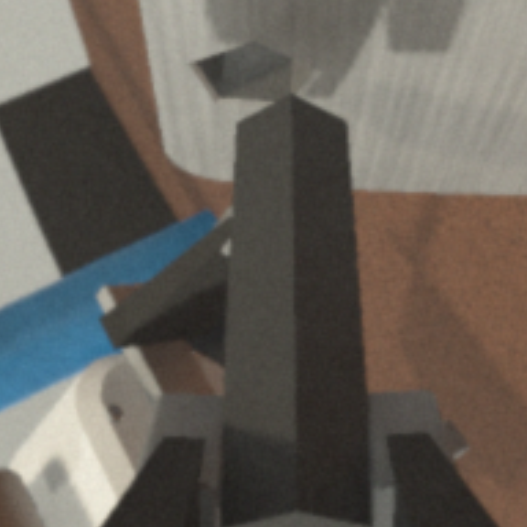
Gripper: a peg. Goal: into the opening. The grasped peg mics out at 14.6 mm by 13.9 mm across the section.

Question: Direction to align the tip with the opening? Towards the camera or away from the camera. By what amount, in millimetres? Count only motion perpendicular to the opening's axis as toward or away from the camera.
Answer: Away, 0.6 mm
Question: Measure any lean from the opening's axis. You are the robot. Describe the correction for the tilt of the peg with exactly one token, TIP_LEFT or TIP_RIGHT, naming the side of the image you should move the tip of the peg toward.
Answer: TIP_RIGHT
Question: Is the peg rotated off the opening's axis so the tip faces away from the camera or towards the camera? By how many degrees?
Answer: Away, 16 degrees
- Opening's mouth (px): (254, 79)
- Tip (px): (291, 134)
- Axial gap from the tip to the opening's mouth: 8.5 mm
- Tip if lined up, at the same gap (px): (249, 133)
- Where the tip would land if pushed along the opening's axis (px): (295, 80)
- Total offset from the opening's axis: 5.6 mm
